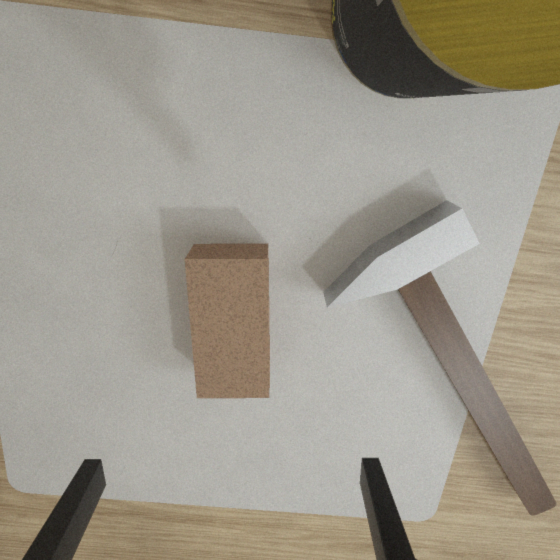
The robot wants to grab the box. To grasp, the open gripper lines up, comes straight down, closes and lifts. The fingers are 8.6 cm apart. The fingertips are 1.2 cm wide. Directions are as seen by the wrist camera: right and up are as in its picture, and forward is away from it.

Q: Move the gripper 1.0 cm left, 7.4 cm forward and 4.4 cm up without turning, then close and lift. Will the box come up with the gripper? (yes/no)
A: no

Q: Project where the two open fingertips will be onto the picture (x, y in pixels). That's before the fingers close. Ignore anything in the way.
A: (142, 319) and (313, 318)
